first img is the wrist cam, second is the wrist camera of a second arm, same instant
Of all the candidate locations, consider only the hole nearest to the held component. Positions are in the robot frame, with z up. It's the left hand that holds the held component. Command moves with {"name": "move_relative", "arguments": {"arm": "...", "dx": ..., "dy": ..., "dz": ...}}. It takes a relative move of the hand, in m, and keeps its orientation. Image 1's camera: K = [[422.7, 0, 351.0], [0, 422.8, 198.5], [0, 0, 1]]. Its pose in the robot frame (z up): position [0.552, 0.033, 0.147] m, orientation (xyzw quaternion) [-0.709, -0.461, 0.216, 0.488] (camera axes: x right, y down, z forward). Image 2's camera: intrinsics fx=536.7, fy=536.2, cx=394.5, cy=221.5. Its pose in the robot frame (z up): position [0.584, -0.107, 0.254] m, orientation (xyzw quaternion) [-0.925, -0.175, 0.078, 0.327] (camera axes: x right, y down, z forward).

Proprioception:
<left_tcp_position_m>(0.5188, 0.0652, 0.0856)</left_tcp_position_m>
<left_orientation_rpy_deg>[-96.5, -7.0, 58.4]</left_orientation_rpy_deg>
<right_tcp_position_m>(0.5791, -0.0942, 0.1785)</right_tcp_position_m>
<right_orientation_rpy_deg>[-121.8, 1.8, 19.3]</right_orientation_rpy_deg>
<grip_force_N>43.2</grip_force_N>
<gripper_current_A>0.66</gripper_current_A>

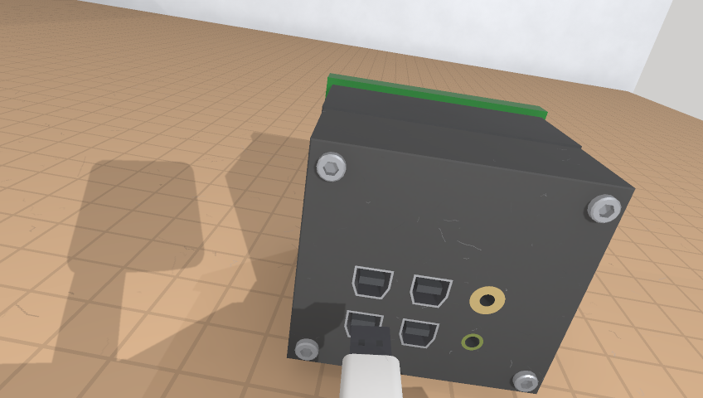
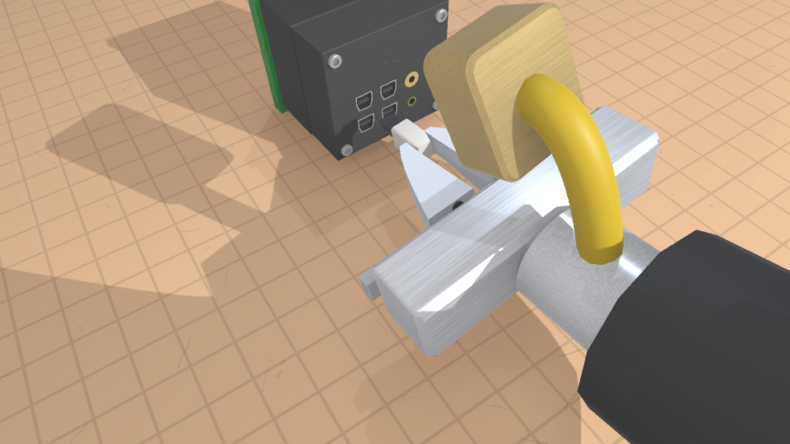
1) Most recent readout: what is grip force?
43.2 N
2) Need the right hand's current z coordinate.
0.1785
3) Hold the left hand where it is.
{"name": "move_relative", "arguments": {"arm": "left", "dx": 0.0000, "dy": 0.0000, "dz": 0.0000}}
